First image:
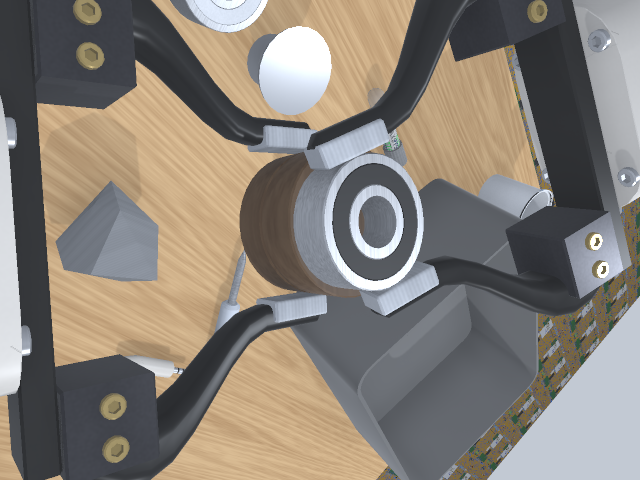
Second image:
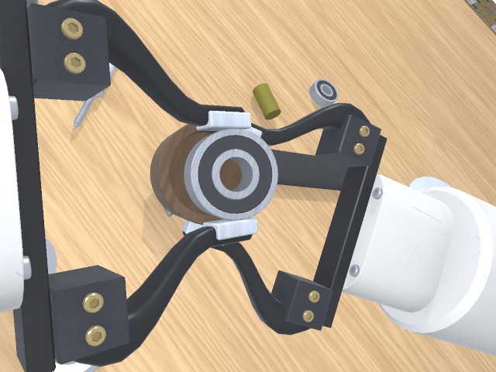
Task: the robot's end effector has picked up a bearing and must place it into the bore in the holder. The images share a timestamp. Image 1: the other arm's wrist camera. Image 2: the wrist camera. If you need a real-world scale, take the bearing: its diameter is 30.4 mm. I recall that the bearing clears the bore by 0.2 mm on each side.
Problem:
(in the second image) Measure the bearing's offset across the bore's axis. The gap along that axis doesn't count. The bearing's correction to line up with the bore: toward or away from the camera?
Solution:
Toward
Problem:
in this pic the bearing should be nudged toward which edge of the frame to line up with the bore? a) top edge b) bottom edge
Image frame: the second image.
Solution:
a
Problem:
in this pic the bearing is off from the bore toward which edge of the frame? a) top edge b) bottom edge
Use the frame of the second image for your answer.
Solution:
b
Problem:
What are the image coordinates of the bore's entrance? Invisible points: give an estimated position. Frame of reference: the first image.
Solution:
x=352, y=220
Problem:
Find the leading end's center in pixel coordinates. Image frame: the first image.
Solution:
x=346, y=223
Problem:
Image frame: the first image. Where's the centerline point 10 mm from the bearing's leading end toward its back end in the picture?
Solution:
x=376, y=222
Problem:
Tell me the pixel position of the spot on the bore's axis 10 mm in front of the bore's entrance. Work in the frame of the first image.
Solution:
x=381, y=219
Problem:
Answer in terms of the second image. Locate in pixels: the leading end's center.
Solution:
x=226, y=175
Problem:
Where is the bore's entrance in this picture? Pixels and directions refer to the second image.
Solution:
x=212, y=172
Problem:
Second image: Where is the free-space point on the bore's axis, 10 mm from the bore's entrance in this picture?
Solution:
x=220, y=171
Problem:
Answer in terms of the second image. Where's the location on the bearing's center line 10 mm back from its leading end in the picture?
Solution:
x=235, y=174
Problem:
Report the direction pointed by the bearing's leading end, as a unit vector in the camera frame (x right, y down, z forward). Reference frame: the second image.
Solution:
[-0.36, -0.01, 0.93]
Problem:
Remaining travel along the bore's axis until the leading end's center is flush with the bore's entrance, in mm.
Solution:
2.8 mm
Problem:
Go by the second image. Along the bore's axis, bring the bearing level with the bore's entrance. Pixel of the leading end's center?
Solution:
x=224, y=175
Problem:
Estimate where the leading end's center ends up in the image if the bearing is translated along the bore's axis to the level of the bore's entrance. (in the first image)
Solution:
x=339, y=223
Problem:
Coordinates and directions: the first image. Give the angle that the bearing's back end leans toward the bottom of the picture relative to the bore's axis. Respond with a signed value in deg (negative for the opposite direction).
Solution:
0.0
